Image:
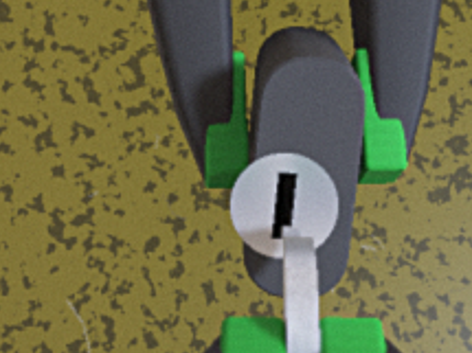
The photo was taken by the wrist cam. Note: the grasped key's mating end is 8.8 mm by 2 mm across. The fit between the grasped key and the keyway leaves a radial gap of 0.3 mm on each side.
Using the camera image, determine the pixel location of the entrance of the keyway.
[284, 205]

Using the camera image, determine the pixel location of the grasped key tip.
[289, 236]

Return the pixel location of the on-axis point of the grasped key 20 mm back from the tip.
[294, 284]

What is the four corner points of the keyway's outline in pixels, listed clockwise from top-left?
[278, 171], [297, 173], [290, 240], [271, 238]

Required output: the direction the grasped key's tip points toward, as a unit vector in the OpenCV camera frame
[0.02, -0.08, 1.00]

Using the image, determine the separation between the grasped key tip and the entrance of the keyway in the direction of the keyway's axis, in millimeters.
2

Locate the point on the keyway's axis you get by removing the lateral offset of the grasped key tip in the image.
[284, 211]

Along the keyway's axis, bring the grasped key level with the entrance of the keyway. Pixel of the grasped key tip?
[289, 230]

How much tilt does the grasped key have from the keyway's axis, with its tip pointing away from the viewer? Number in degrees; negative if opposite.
+2

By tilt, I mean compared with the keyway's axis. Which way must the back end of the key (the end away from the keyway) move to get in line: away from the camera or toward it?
Away from the camera

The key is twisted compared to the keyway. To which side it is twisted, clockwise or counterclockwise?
Counterclockwise

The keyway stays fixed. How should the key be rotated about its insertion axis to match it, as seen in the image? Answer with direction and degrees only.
clockwise 6 degrees

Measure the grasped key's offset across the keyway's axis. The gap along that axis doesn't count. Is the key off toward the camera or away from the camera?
away from the camera

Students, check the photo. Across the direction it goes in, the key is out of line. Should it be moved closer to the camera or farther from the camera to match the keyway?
Closer

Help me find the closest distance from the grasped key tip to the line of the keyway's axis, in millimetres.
4
